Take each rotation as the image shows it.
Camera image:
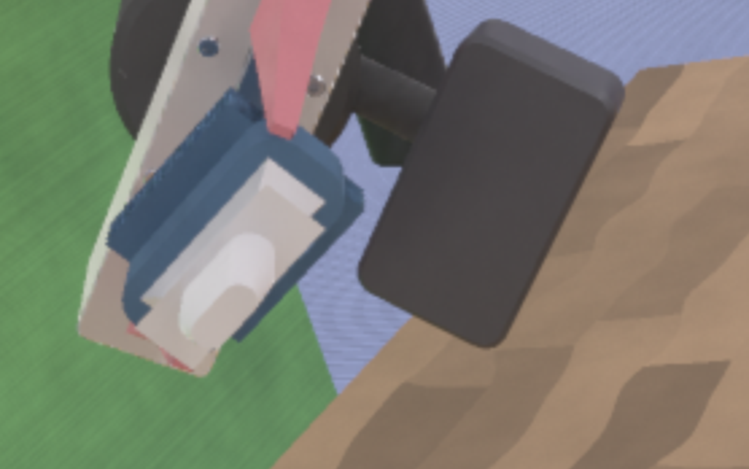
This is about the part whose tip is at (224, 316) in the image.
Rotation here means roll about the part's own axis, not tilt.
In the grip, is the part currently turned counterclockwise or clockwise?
clockwise
